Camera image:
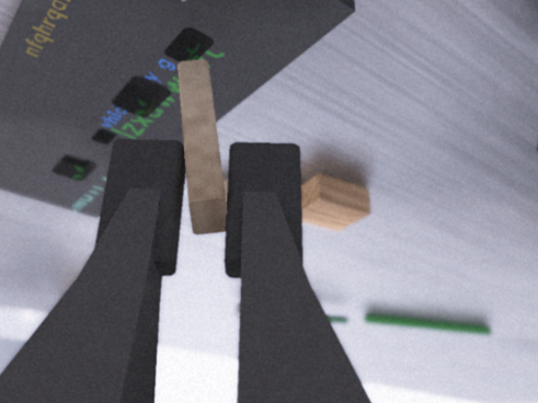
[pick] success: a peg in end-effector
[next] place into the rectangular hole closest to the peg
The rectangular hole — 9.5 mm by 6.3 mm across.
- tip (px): (194, 79)
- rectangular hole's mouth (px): (188, 47)
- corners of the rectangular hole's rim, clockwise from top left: (187, 24), (217, 40), (190, 67), (161, 53)
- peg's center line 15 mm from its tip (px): (201, 141)
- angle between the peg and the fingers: 14°
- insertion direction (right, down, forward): [0.05, -0.86, 0.51]
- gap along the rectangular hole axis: 8.0 mm
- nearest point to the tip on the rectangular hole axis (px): (184, 80)
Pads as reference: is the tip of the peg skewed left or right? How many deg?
9° left
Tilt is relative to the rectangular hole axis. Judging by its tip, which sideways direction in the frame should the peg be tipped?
Right
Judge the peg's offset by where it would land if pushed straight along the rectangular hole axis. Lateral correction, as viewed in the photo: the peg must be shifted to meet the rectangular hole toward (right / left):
Left
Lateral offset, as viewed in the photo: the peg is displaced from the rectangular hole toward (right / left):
Right
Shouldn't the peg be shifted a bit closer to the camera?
No
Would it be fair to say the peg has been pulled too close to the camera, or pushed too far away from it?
pulled
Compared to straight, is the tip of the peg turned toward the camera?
No
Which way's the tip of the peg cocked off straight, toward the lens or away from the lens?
Away
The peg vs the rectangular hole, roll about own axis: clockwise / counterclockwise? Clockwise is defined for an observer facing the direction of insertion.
counterclockwise
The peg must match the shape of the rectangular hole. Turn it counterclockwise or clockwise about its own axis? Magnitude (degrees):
36° clockwise
